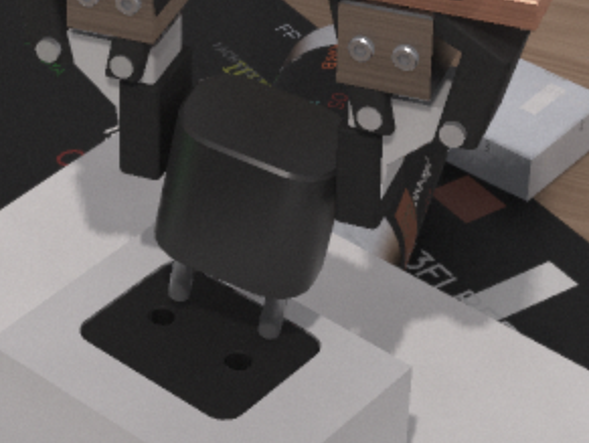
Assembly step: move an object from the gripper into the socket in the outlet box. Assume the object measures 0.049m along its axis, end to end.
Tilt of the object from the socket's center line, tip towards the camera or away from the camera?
Away
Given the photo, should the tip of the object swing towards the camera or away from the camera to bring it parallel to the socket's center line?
Towards
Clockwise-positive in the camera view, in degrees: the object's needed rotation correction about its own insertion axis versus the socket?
19°
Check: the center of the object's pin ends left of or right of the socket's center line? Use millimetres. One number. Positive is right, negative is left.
4
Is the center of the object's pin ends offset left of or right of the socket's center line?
Right
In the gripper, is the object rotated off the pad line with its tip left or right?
Left
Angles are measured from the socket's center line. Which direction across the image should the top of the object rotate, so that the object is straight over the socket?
Left
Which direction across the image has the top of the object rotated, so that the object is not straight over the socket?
Right
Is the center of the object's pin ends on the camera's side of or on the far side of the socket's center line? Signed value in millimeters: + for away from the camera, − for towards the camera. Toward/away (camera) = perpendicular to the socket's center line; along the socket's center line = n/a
5
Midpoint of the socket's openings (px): [199, 337]
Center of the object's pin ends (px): [223, 313]
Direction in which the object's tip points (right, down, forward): [-0.13, 0.84, 0.52]
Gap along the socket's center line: 2 mm
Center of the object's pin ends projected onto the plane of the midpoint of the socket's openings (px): [222, 321]
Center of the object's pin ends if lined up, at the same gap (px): [200, 330]
